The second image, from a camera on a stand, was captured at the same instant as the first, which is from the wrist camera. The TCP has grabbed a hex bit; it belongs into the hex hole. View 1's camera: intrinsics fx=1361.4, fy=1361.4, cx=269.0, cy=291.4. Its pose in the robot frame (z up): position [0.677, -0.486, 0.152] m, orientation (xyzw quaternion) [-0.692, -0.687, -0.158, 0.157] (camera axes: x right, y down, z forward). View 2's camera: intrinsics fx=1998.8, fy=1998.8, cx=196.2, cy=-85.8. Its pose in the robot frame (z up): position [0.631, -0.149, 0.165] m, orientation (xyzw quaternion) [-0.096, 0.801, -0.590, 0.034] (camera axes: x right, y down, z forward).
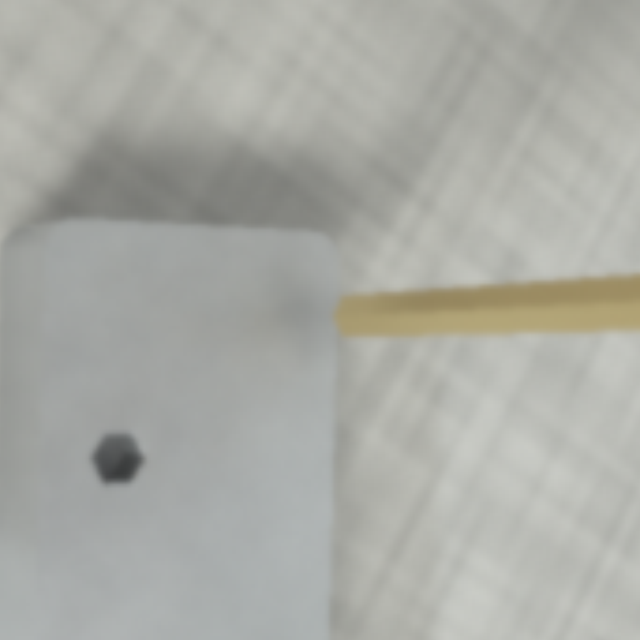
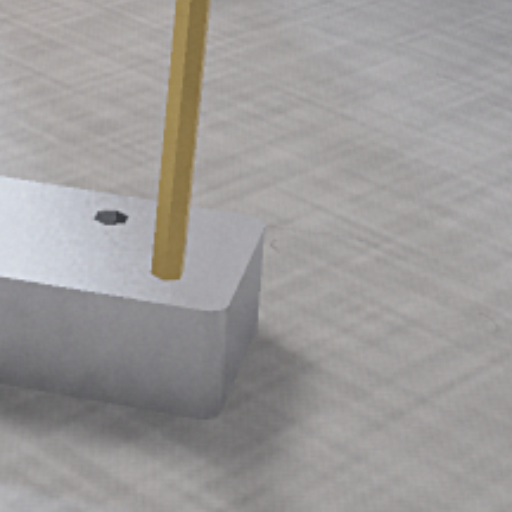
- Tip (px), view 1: [351, 316]
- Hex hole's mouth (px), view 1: [119, 458]
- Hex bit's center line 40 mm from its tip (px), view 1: [610, 304]
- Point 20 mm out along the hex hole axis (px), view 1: [193, 483]
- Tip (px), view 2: [167, 273]
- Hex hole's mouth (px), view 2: [111, 217]
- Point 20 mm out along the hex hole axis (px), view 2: [117, 104]
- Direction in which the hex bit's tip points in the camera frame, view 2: [-0.09, 0.93, 0.36]
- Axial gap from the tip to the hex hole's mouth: 4.6 mm
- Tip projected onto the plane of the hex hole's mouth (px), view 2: [165, 301]
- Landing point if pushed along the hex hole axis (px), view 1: [331, 315]
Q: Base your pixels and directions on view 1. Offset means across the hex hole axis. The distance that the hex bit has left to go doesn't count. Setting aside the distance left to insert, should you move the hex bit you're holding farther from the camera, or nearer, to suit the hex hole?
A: Nearer
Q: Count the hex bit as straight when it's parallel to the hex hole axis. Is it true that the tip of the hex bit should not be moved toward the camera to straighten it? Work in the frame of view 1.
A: Yes
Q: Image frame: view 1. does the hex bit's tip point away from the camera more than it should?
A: no
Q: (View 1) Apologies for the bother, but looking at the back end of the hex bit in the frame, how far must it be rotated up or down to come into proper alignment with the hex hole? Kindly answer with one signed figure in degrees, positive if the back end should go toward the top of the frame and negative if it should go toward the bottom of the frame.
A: -2.8°
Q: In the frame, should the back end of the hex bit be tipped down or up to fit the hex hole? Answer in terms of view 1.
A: down
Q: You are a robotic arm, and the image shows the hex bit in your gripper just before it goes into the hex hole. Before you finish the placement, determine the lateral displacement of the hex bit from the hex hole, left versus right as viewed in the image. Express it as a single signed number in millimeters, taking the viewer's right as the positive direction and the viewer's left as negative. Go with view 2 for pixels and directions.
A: +9.2 mm
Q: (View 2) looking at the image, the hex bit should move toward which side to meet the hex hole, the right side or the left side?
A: the left side
